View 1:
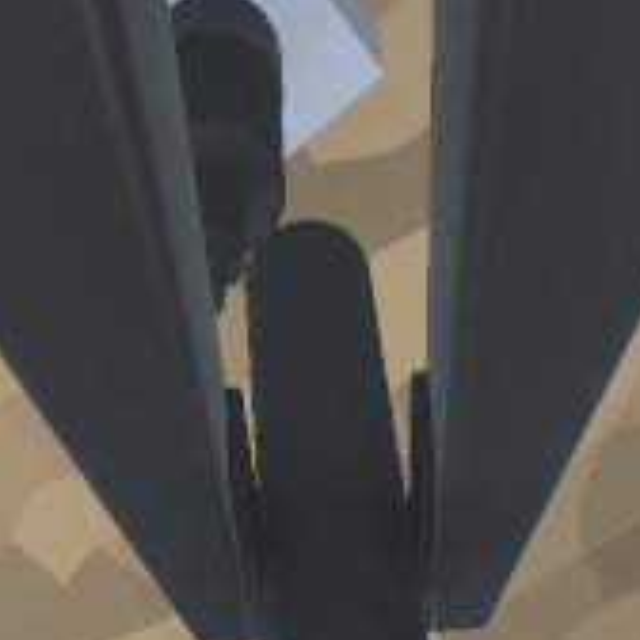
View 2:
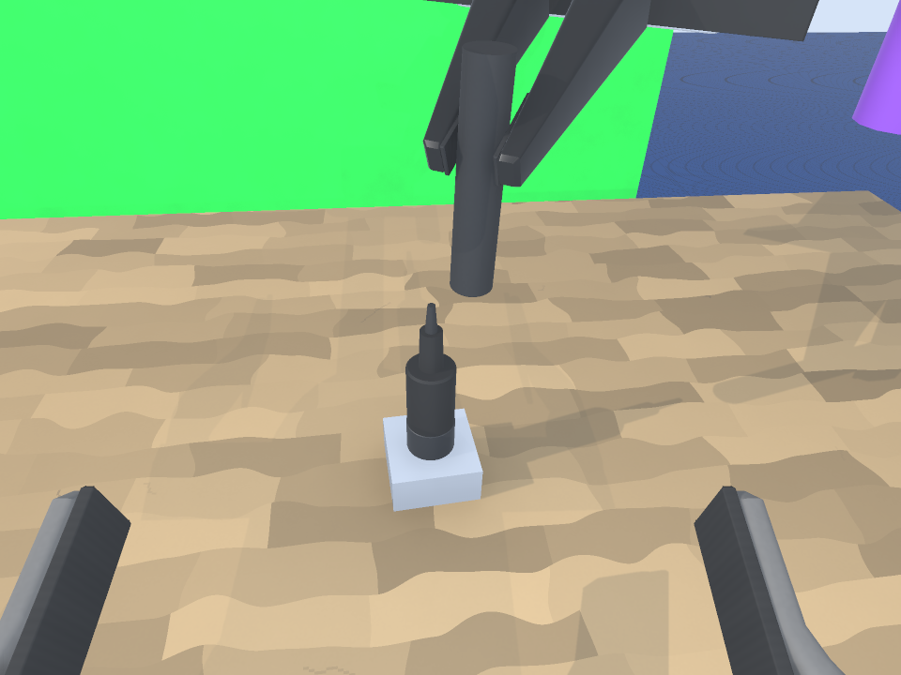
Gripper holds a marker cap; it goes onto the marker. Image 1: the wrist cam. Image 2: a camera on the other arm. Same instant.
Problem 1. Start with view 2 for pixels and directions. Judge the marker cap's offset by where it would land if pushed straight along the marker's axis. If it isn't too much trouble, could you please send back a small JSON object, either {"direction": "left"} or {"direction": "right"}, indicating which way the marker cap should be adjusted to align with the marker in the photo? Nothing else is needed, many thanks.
{"direction": "left"}
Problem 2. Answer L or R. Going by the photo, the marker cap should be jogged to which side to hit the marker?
L
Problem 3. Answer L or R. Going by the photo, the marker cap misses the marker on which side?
R
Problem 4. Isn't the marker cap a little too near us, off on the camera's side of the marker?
No
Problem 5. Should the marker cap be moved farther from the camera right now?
No
